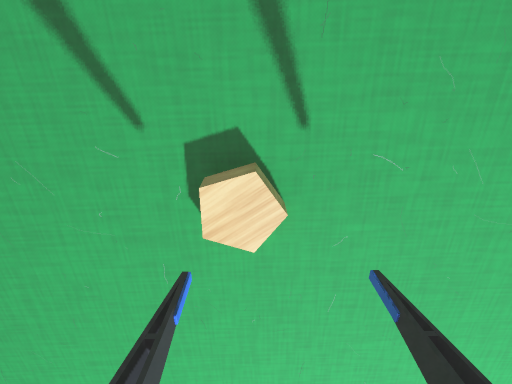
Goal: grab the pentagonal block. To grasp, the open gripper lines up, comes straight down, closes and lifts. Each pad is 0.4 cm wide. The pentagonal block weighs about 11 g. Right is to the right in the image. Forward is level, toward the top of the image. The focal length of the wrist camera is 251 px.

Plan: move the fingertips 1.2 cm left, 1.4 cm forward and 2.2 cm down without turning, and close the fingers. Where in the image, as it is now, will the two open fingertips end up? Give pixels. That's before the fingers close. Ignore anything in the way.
[173, 216] and [327, 215]

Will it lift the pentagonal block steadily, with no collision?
No
